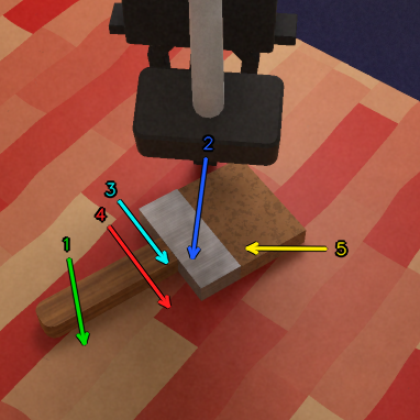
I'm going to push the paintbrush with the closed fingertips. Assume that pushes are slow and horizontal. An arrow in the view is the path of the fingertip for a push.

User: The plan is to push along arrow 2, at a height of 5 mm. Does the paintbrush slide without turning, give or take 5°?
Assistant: No
